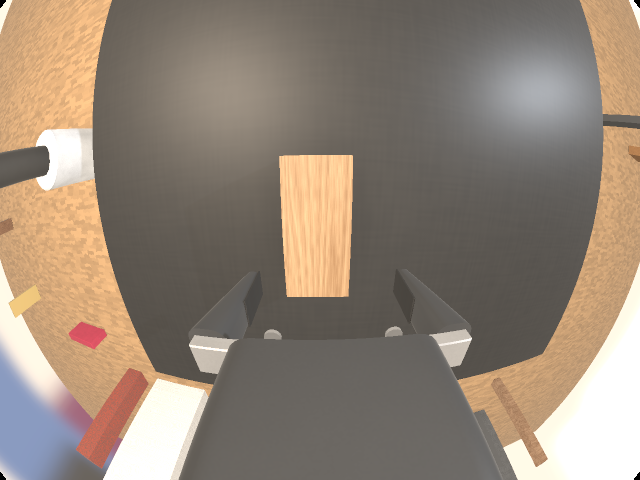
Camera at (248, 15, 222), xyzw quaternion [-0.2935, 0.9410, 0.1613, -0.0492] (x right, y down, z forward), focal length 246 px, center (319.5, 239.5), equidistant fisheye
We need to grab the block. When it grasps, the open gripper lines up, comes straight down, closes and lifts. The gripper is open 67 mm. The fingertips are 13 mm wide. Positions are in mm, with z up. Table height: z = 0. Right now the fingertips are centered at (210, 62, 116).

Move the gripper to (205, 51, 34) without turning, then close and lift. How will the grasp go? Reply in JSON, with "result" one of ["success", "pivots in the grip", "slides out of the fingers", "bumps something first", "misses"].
{"result": "bumps something first"}

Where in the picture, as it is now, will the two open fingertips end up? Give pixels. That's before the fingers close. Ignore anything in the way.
(296, 225) and (379, 224)

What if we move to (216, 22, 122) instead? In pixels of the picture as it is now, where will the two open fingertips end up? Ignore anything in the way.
(293, 214) and (442, 214)

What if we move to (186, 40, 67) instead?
(324, 242) and (418, 240)

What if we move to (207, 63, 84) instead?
(276, 261) and (383, 260)

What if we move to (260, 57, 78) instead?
(213, 206) and (319, 202)
